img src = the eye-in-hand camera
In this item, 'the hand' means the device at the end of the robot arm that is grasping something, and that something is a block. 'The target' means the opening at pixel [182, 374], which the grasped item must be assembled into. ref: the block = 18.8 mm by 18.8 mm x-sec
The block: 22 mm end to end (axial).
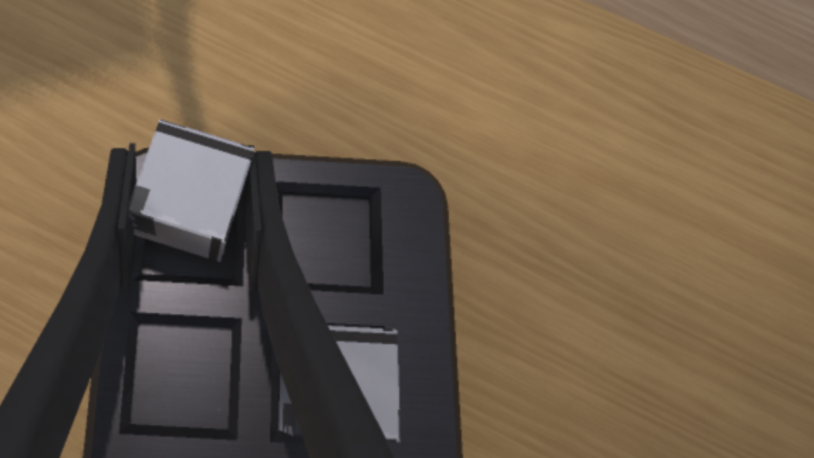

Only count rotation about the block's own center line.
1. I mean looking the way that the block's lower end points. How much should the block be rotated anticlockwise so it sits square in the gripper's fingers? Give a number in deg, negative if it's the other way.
+17
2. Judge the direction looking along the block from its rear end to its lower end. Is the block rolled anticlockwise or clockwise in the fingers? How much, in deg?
clockwise, 17°
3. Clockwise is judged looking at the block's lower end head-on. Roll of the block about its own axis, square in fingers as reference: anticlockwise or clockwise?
anticlockwise
